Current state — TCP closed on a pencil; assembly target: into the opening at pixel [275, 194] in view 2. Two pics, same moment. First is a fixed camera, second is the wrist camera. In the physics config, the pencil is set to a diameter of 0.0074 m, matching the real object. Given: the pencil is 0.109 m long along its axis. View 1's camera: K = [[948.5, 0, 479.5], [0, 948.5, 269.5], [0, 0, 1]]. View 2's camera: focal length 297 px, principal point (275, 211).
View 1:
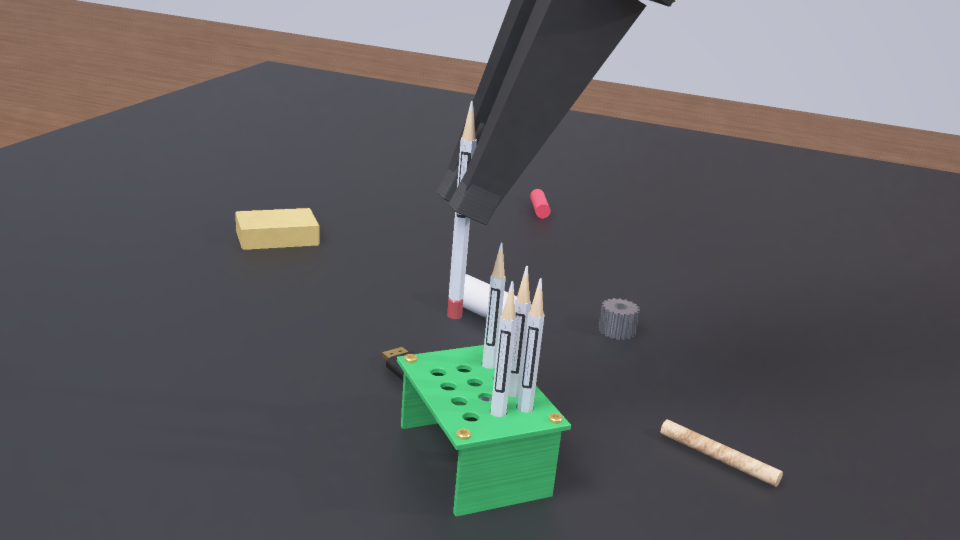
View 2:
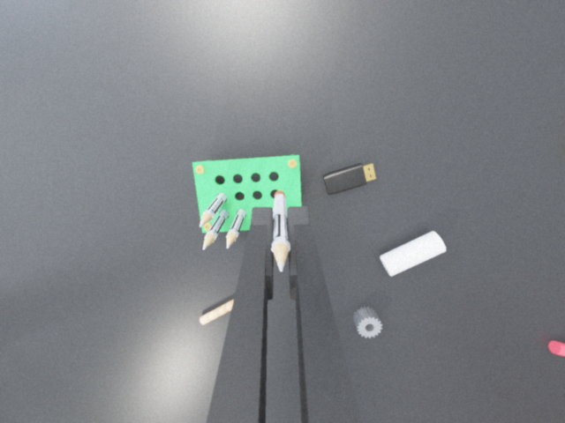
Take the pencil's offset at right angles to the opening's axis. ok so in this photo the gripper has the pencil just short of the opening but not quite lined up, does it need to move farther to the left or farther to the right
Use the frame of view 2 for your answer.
farther to the left
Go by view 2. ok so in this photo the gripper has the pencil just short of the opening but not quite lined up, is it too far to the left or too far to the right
too far to the right
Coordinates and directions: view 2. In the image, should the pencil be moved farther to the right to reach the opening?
No
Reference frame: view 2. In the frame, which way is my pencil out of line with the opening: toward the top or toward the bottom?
top
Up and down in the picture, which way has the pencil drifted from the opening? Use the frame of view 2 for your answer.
Up
